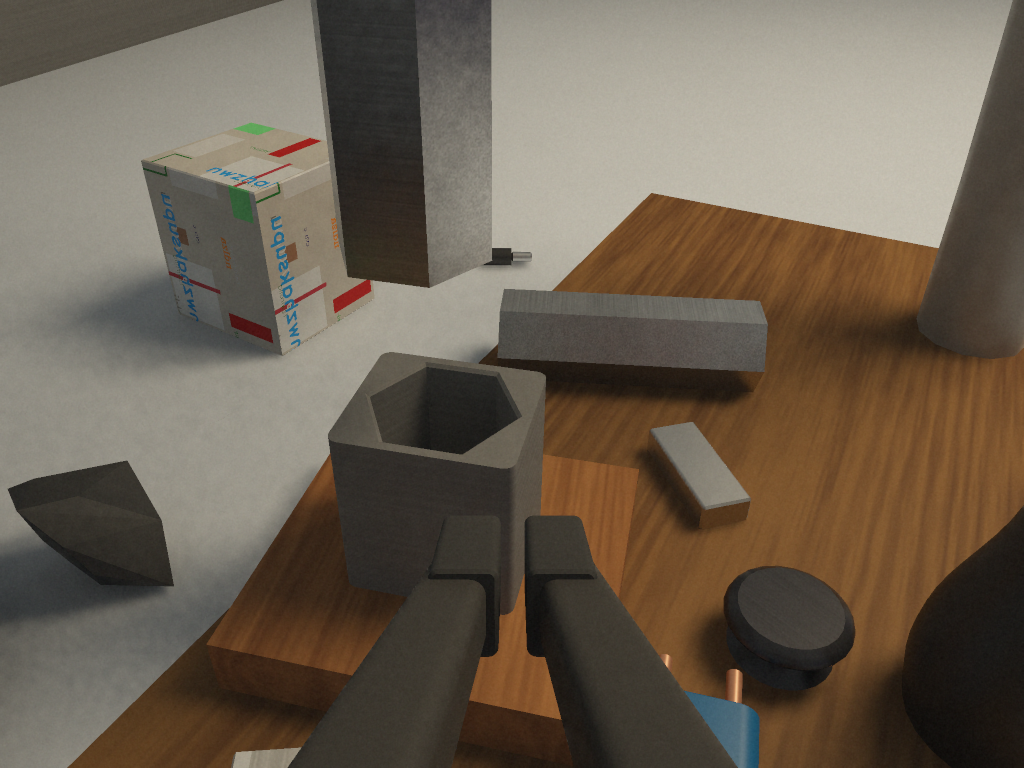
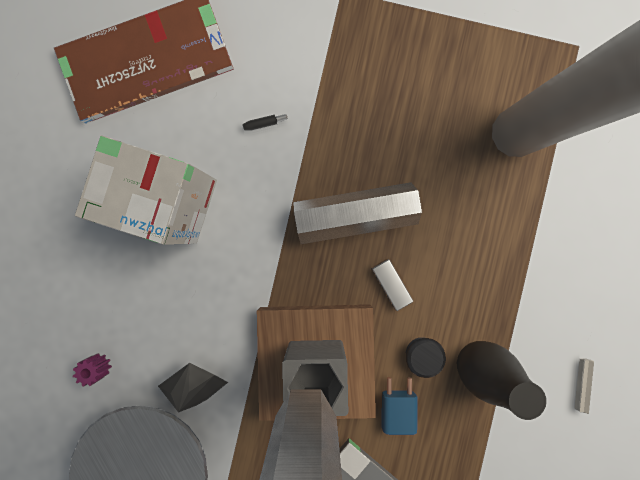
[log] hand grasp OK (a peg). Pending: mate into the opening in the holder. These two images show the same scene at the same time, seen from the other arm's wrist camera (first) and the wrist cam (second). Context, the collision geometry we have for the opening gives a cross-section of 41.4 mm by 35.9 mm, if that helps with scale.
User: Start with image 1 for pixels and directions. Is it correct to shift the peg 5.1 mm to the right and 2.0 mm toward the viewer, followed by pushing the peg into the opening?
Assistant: Yes. It's already straight, so go ahead.
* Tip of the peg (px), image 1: (413, 250)
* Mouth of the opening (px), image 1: (442, 404)
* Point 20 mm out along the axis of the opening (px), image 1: (439, 341)
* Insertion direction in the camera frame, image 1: [-0.01, 0.83, 0.56]
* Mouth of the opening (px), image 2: (315, 388)
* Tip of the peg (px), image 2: (305, 416)
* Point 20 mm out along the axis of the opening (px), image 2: (315, 399)
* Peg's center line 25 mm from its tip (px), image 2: (304, 436)
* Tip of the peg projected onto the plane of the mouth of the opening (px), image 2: (308, 388)
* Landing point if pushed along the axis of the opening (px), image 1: (423, 401)

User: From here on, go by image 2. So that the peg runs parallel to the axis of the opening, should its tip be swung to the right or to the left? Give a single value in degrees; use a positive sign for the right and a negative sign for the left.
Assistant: 0
